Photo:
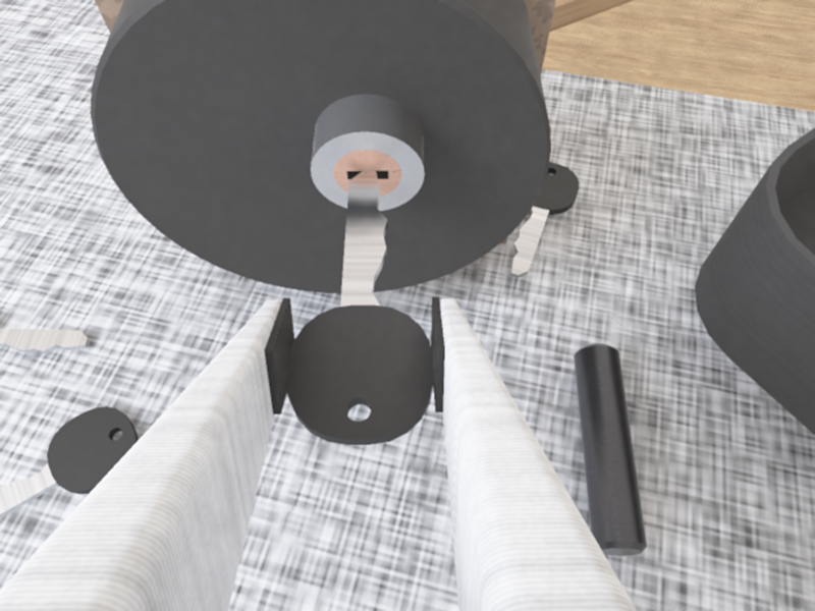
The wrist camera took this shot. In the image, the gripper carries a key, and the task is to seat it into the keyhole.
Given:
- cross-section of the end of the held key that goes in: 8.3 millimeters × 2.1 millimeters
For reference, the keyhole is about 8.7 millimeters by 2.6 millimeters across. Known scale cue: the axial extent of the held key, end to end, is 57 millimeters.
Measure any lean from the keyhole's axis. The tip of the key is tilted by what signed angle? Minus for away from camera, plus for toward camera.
+2°
